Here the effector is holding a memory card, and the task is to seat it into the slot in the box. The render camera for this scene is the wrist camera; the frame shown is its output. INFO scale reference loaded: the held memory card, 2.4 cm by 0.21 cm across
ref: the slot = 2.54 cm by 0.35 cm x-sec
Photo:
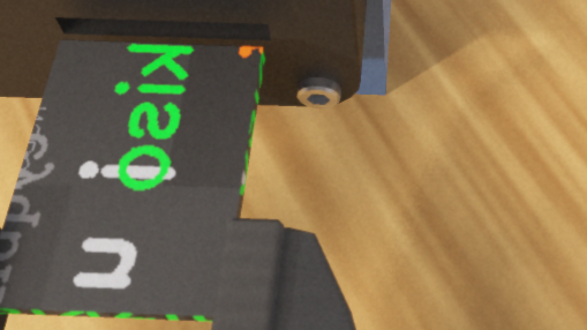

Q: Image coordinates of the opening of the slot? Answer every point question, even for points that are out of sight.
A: (164, 29)

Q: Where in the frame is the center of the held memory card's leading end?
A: (163, 47)

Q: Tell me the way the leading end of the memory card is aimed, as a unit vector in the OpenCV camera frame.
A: [0.03, -0.83, 0.56]

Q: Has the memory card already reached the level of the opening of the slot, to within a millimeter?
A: No

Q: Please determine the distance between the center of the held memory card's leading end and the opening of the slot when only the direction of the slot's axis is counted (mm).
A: 3

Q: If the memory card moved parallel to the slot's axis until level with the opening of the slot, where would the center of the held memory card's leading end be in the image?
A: (167, 29)

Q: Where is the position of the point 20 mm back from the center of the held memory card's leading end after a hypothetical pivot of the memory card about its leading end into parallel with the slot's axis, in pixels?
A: (129, 203)

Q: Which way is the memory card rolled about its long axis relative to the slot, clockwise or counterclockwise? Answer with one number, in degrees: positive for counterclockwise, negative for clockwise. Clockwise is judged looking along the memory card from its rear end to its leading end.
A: 0.0

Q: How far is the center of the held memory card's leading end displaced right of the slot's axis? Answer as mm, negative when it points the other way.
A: 0
